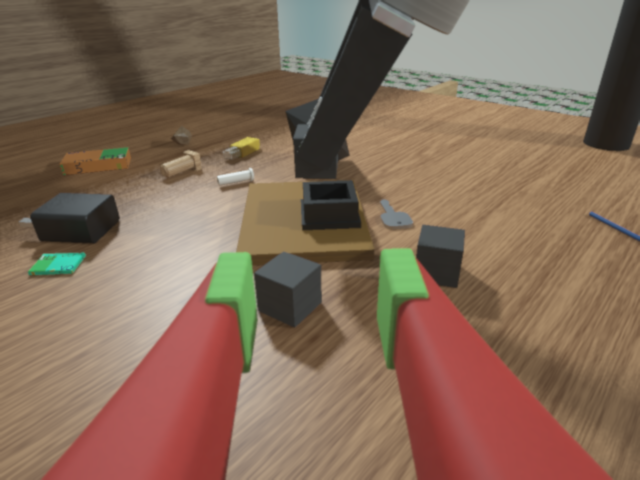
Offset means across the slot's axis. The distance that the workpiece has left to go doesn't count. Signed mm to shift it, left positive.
-8.5 mm

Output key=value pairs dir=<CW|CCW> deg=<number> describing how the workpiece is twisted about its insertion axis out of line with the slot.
dir=CW deg=7

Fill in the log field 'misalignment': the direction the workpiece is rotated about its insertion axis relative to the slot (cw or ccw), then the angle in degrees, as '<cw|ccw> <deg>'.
cw 7

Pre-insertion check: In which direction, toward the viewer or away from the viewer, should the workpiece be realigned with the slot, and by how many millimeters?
Away from the viewer, 20.0 mm

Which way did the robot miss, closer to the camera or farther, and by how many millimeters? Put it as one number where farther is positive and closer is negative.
-20.0 mm
